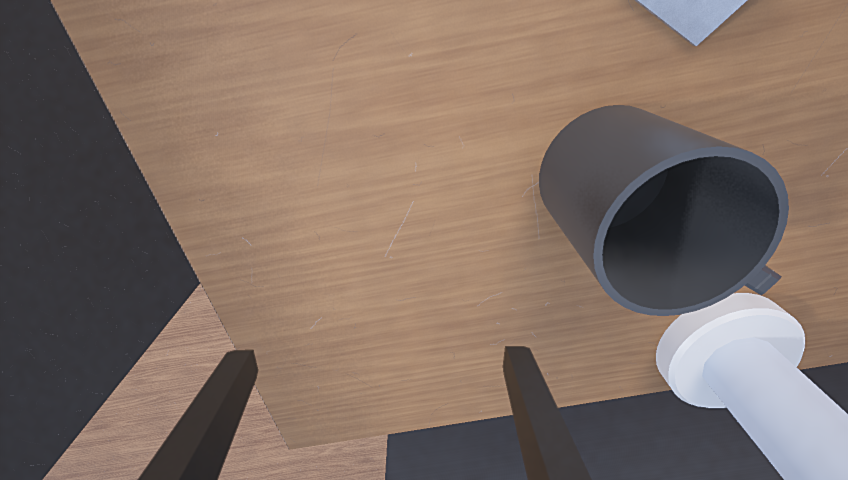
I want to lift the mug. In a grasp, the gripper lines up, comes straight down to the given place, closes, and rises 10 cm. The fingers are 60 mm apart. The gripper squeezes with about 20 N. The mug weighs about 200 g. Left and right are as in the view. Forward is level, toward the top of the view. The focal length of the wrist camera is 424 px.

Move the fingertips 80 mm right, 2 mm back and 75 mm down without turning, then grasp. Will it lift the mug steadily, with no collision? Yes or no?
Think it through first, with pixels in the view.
Open fingertips: (517, 229) and (663, 227)
Their height above the table: 78 mm
Way in: clear.
The fingers overlap it by 6 mm from their tips.
Width at the pads: 3 mm
Once gripped, the pads press on it head-on.
Weight: about 200 g
Center of mass: (642, 201), 42 mm horizontally from the middle of where it's gripped
The pads can hold that.
Answer: Yes
